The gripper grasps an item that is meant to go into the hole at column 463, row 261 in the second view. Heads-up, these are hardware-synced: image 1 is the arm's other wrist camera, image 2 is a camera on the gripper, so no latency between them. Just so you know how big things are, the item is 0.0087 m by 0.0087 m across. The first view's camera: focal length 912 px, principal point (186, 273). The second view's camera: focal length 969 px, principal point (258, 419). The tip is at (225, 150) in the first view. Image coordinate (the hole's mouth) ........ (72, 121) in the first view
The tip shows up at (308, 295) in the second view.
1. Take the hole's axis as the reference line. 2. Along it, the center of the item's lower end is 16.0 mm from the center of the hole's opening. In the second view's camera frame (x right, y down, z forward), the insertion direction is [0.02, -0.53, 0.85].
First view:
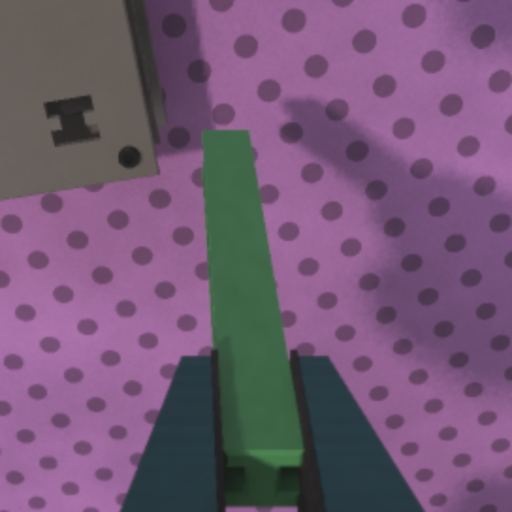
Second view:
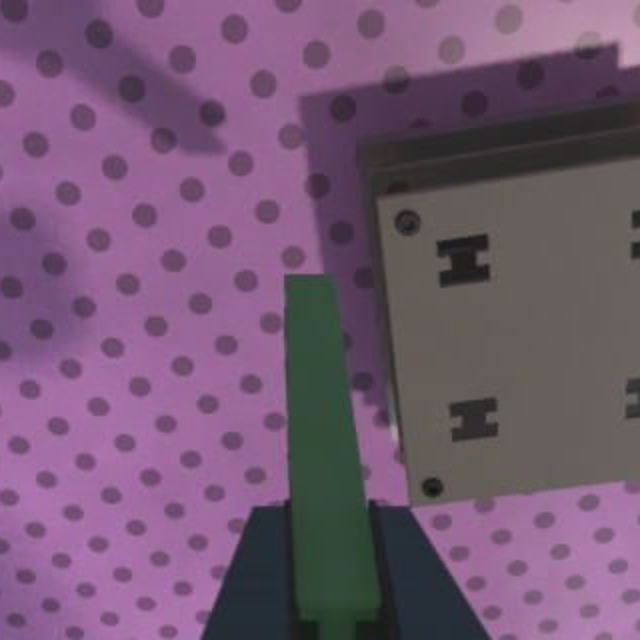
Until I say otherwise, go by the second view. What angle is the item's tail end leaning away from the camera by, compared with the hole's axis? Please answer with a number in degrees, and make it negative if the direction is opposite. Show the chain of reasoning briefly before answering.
If it were straight, the item would be seen about 25° from end-on
It's seen about 24° from end-on
Its tail end leans 25 - 24 = 1° toward the camera, so its tip points away from the camera
So: -1
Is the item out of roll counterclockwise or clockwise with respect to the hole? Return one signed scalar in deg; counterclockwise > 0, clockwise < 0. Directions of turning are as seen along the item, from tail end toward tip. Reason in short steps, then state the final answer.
Across its tip, its midline runs from (286, 295) to (329, 295)
Matched to the hole, that would run from (286, 299) to (329, 292)
So it's rolled about 10° clockwise
So: -10
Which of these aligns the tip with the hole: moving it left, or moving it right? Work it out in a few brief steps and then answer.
Tip at (308, 295), hole at (463, 261)
Gap along the axis ≈ 16.0 mm
Pushed straight in, it lands at (306, 261)
Its miss has a component of 153.4 px left
Scale that way ≈ 5.22 px/mm
Offset = 153.4 / 5.22 = 29.4 mm
So: right
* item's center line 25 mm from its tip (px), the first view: (232, 212)
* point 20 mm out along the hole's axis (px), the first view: (62, 161)
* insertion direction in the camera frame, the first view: [-0.02, -0.52, 0.85]
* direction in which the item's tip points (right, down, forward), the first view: [-0.01, -0.53, 0.85]
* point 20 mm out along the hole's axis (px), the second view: (482, 305)
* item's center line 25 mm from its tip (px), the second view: (313, 359)
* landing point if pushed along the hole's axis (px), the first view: (221, 119)
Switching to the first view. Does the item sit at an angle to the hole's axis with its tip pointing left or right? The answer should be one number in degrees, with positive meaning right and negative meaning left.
0
